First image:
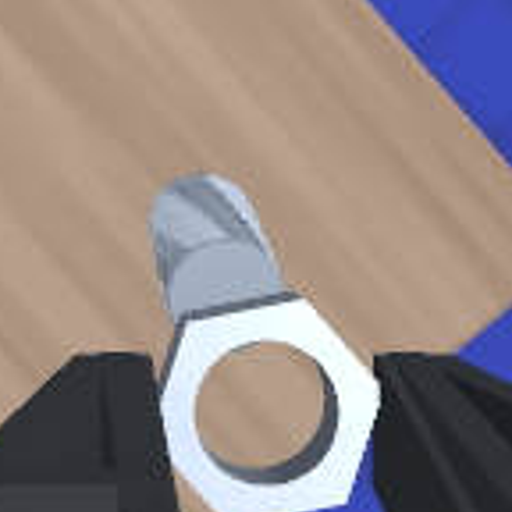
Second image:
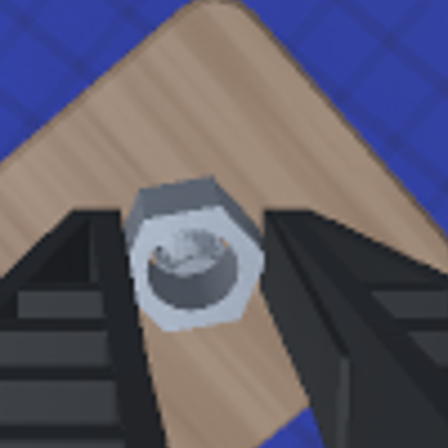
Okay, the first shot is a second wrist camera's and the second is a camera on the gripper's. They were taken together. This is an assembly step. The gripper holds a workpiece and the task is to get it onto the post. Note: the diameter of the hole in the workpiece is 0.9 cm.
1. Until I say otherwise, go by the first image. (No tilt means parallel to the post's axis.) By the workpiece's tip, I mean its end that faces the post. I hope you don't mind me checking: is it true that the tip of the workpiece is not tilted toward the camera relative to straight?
Yes

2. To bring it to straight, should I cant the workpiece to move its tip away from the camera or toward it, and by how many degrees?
Tip toward the camera, 11°

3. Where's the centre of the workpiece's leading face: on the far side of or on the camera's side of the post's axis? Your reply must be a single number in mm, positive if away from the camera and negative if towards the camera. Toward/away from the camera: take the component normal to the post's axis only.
+7

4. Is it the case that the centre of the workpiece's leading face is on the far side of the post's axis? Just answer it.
Yes
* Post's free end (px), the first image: x=225, y=297
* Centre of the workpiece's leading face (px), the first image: x=255, y=398
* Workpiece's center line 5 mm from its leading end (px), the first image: x=263, y=408
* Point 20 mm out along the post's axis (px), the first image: x=256, y=398
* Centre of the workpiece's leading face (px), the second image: x=185, y=236
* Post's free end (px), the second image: x=201, y=291
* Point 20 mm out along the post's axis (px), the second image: x=227, y=368
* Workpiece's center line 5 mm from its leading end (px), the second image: x=190, y=261
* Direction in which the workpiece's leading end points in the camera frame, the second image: [0.00, -0.33, 0.95]
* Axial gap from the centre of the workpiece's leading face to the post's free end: 1 mm
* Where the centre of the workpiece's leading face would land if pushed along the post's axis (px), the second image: x=184, y=232
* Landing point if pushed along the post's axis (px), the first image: x=253, y=390
